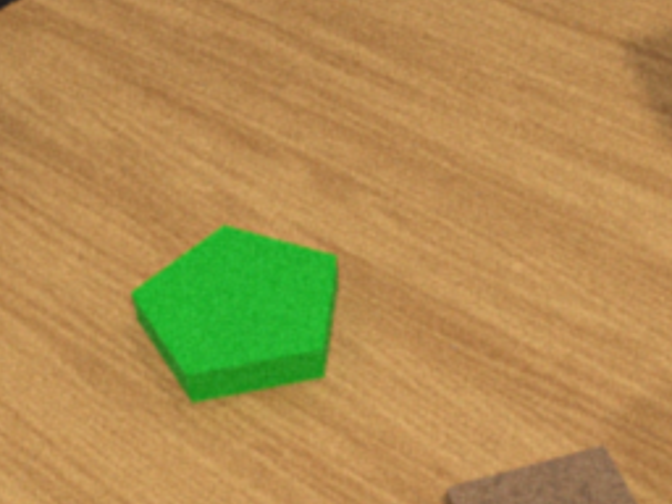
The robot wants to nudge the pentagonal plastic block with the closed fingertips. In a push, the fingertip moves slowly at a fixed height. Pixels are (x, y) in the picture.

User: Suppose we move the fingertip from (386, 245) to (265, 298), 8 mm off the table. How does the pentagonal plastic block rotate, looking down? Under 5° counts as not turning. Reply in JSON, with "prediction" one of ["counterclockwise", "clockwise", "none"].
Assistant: {"prediction": "none"}

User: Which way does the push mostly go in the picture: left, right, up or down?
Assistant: left
